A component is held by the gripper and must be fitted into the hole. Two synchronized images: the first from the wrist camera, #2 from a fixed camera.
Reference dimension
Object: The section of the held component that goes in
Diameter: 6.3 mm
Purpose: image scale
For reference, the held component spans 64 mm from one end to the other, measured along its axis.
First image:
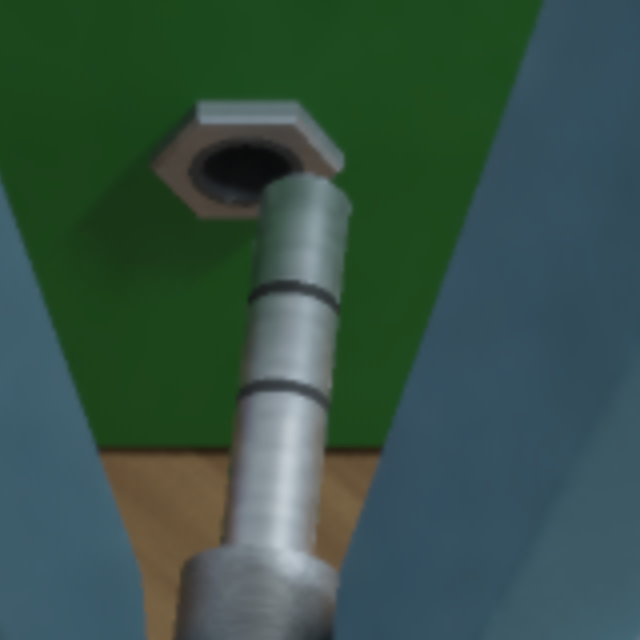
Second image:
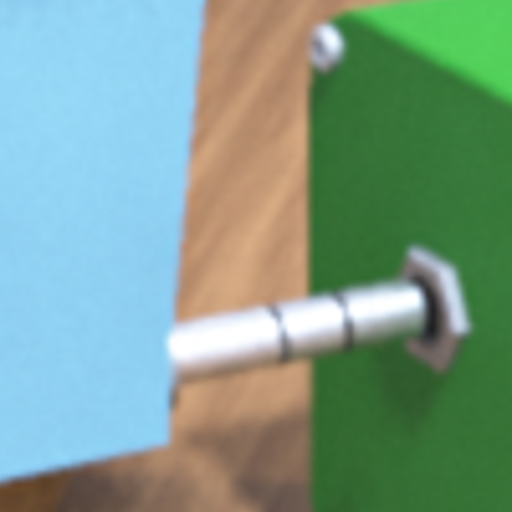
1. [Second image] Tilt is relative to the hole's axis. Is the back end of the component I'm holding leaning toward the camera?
No.

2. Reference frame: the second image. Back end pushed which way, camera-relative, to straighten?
Toward the camera.

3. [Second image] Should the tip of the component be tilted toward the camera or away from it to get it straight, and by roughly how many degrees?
Away from the camera, 6°

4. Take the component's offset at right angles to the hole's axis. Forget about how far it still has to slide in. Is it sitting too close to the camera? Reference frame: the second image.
Yes

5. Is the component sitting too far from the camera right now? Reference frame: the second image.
No

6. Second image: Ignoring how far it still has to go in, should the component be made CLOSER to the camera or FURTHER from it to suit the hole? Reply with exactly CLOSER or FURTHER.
FURTHER
